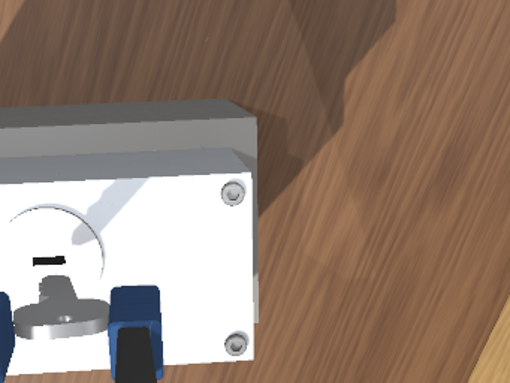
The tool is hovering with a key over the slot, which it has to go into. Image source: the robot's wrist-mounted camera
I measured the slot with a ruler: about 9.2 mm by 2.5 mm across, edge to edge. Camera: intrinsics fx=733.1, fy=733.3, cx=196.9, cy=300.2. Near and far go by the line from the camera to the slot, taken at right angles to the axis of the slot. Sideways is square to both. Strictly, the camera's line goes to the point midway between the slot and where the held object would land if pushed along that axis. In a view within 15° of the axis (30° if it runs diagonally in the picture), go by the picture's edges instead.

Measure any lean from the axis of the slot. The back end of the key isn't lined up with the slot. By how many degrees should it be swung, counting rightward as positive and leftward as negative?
-7°

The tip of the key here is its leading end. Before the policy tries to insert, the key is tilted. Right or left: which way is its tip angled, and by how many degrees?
Left, 7 degrees

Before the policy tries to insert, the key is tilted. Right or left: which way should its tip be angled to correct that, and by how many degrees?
Right, 7 degrees

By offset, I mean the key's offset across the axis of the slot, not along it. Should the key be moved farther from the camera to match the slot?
No

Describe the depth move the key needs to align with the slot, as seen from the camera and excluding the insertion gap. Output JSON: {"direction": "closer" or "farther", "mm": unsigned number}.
{"direction": "closer", "mm": 1}

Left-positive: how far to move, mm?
3 mm

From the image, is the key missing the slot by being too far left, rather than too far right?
No

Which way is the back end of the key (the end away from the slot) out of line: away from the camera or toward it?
Toward it

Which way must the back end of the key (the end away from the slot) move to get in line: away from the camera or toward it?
Away from the camera

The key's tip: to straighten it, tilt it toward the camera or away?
Toward, by 9°.
